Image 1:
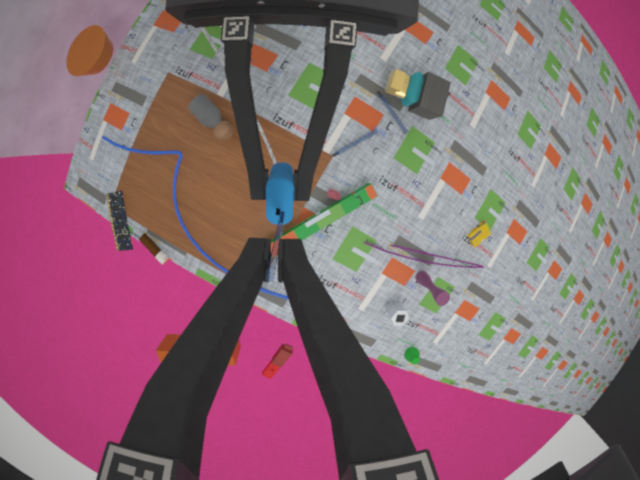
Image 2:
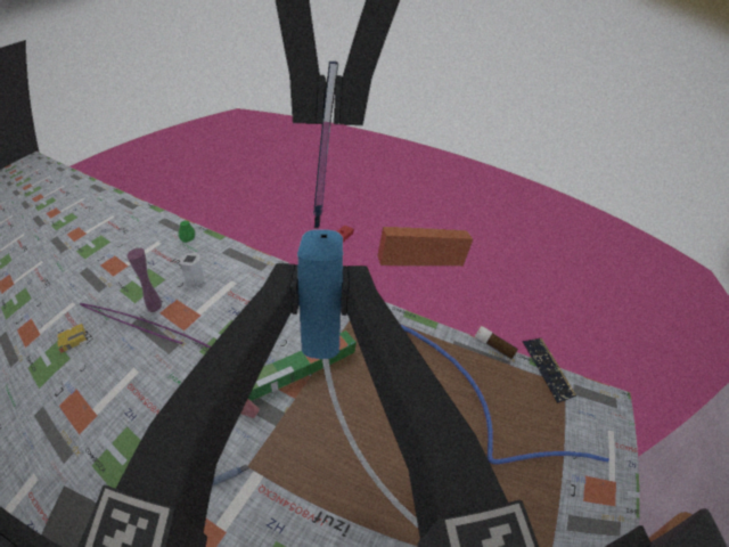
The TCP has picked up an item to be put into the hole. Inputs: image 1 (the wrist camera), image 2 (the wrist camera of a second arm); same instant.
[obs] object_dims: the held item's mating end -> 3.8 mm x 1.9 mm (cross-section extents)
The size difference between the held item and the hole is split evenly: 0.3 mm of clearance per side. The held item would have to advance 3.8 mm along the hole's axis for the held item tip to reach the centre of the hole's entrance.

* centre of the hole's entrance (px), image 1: [278, 211]
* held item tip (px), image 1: [282, 214]
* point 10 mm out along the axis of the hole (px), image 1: [277, 218]
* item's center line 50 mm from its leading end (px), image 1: [274, 256]
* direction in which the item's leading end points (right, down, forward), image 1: [-0.04, -0.45, 0.89]
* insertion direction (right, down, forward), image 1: [-0.10, -0.45, 0.89]
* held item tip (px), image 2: [317, 227]
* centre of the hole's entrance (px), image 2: [324, 236]
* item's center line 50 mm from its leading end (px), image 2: [329, 101]
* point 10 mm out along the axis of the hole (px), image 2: [324, 212]
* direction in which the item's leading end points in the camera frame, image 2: [-0.12, 0.90, 0.43]
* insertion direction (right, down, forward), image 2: [-0.07, 0.90, 0.44]
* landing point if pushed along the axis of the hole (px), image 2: [316, 235]
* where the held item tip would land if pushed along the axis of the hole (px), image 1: [282, 211]
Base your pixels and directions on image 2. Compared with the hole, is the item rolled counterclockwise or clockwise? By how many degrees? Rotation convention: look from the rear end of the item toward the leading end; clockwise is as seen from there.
Can't tell exactly from this view: somewhere between 35° clockwise and 6° counterclockwise. A closer look or another angle would help.
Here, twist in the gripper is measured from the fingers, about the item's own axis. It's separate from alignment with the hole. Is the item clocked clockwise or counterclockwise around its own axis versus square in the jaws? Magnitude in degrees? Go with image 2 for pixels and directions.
Can't tell exactly from this view: probably between 36° clockwise and 6° counterclockwise. I'd look again from closer, or from another side.
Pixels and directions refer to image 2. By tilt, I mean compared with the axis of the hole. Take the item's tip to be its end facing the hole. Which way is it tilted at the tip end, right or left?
left
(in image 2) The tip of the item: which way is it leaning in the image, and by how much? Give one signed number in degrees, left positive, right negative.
3°
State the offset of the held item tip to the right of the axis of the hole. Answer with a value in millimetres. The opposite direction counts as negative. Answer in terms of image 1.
+3
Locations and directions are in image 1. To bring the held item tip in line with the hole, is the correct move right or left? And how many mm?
left, 3 mm
